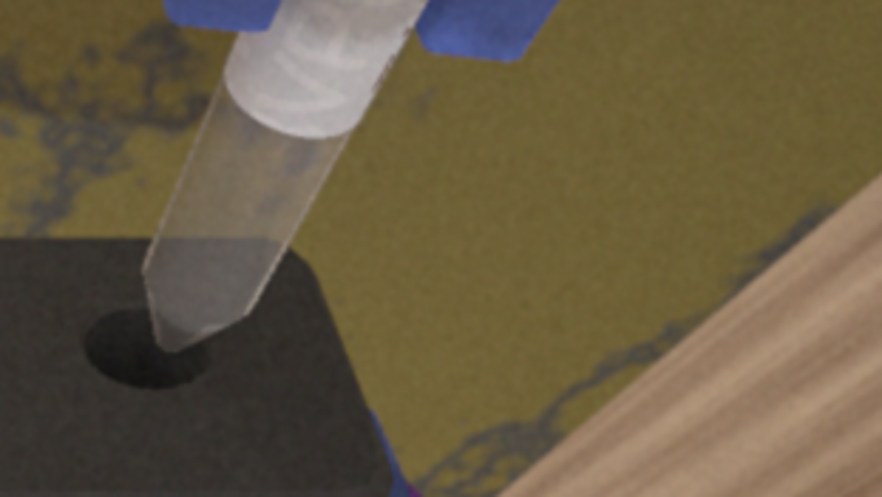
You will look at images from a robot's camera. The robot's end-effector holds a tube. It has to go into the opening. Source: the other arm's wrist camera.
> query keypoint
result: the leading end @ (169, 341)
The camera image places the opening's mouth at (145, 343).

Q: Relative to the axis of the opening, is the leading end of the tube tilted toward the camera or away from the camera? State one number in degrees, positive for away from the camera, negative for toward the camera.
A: +9
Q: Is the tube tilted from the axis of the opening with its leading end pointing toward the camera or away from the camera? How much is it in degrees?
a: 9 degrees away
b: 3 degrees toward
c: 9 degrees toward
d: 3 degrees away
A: a
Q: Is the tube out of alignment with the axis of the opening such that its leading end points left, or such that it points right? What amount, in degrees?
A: Left, 10 degrees
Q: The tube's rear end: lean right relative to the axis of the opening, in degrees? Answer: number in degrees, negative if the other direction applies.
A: +10
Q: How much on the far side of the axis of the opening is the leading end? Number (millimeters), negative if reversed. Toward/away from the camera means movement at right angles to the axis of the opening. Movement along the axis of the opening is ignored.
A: -2
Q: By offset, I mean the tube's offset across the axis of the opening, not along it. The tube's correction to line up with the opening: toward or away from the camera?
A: Away
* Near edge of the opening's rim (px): (137, 384)
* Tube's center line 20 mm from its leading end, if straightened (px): (198, 192)
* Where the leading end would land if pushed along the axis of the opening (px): (166, 357)
